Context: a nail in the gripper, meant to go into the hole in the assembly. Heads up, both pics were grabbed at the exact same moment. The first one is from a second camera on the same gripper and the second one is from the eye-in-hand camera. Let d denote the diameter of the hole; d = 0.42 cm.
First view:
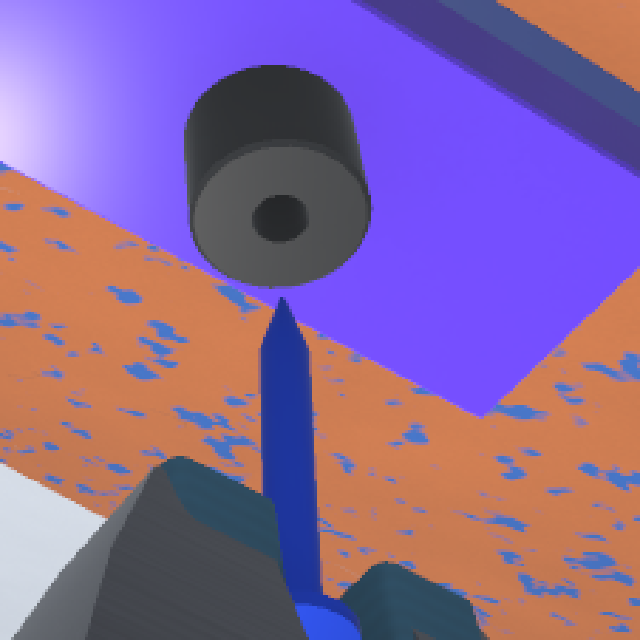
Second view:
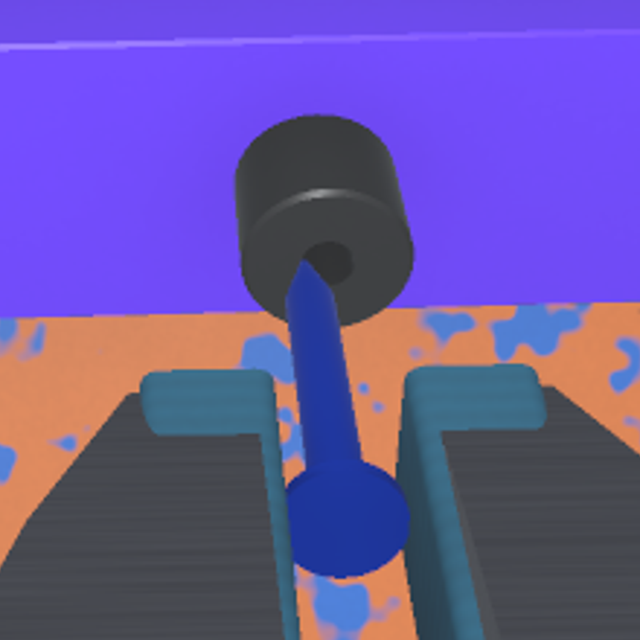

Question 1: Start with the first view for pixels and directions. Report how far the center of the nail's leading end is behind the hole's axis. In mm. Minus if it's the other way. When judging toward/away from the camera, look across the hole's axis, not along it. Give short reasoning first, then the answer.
The first view: tip at [282, 300], hole at [280, 218]
The second view: tip at [304, 262], hole at [327, 263]
Let g be the gap along the axis, d the offset away from the first view's camera, and s the offset to the right in the first view
s ≈ -0.7 mm
In the first view it looks 5.8 mm out along the axis: 0.59 g + 0.81 d = 5.8
In the second view it looks -0.3 mm out along the axis: 0.61 g - 0.65 d + 0.44 s = -0.3
Solving: g = 4.3 mm, d = 4.0 mm
Answer: 4.0

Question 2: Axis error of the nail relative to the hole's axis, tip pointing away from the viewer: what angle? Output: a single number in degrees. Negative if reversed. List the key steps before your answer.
Tip at [282, 300]
20 mm back along its center line: [290, 521]
If it were straight, that would be at [309, 500]
The difference has a component of 19.8 px away from the viewer
At about 11.5 px/mm, that's 19.8 / 11.5 = 1.7 mm
Its tail end leans asin(1.7 / 20) = 5° that way, so its tip points toward the viewer
Answer: -5

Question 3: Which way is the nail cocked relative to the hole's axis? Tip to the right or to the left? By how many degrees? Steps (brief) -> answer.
Tip at [282, 300]
20 mm back along its center line: [290, 521]
If it were straight, that would be at [309, 500]
The difference has a component of 21.9 px to the left
At about 16.1 px/mm, that's 21.9 / 16.1 = 1.4 mm
Its tail end leans asin(1.4 / 20) = 4° that way, so its tip points to the right
Answer: right, 4°

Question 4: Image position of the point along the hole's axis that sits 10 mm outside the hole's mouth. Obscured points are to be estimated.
[292, 304]

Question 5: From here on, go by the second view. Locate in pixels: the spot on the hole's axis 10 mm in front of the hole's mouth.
[341, 349]

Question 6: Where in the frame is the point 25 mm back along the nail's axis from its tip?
[336, 480]

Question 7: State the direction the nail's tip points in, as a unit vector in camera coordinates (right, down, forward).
[-0.01, -0.38, 0.93]

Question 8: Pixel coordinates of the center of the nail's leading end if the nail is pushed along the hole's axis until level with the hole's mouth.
[299, 227]

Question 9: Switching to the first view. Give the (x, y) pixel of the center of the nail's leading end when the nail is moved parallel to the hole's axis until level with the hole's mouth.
[277, 264]

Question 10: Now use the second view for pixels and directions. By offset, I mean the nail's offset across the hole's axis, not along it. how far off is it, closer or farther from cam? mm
closer, 3.7 mm

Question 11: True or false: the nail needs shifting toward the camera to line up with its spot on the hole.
False
